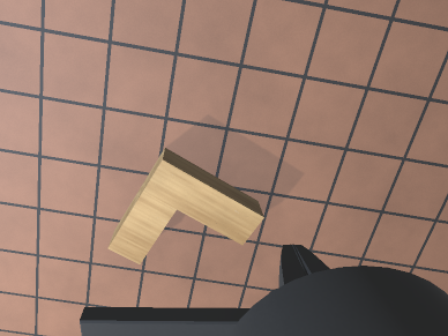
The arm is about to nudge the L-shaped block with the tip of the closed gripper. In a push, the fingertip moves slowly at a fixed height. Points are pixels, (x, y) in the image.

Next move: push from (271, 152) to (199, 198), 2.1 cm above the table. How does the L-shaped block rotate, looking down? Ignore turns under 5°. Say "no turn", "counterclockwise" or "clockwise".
no turn
